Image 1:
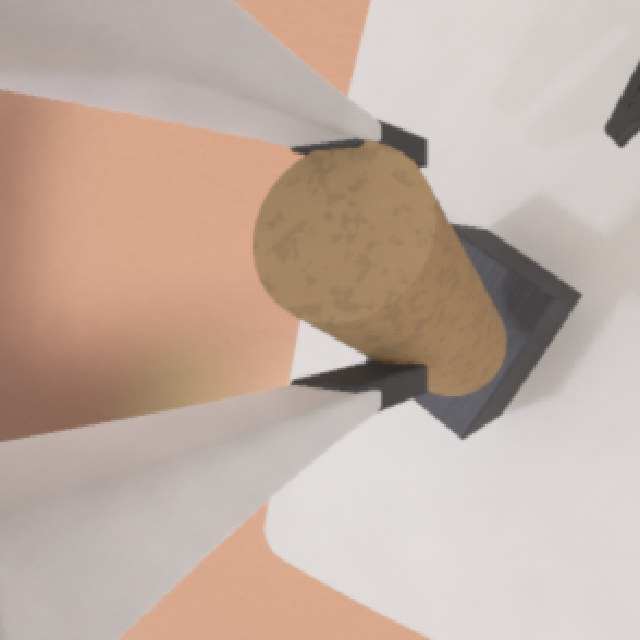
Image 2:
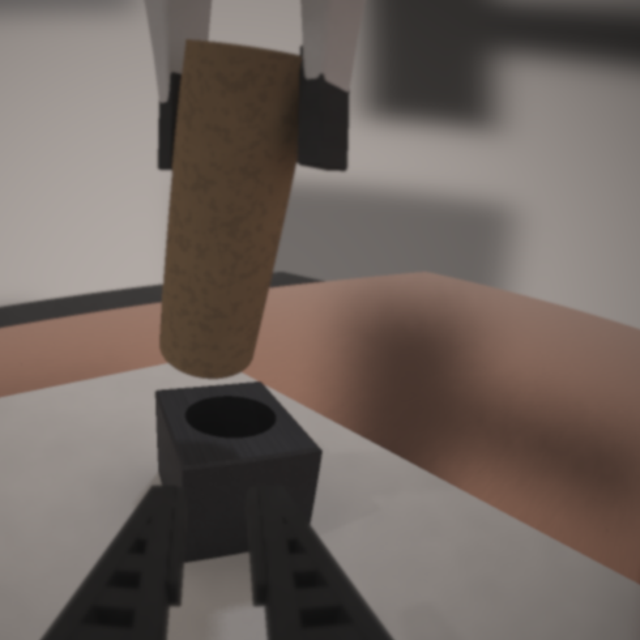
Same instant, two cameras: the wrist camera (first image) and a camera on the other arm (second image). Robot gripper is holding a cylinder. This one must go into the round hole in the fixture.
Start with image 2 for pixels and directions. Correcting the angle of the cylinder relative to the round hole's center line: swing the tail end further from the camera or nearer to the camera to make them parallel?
further

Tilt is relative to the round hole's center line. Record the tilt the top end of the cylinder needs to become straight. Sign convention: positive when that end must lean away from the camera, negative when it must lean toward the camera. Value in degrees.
21°

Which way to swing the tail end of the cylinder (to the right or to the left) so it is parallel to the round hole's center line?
left

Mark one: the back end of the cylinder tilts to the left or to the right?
right

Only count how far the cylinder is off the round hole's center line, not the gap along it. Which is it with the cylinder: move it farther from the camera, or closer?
Move it farther from the camera, 10.4 mm.

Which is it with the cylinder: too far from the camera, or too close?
Too close to the camera, 10.4 mm.
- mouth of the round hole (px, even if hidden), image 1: (451, 333)
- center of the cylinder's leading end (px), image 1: (453, 343)
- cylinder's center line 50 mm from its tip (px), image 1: (404, 293)
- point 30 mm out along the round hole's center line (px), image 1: (408, 343)
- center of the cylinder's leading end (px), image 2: (206, 346)
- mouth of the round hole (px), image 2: (230, 415)
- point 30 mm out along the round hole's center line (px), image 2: (233, 333)
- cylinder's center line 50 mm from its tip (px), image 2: (230, 190)
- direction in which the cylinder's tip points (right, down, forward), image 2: [-0.13, 0.75, 0.65]
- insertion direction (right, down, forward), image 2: [-0.02, 0.94, 0.34]
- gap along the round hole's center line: 28.9 mm
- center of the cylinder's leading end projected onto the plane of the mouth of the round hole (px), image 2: (205, 429)
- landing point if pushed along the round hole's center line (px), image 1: (490, 333)

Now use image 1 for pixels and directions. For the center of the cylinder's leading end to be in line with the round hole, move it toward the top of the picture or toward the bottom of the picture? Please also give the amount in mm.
up, 3.2 mm
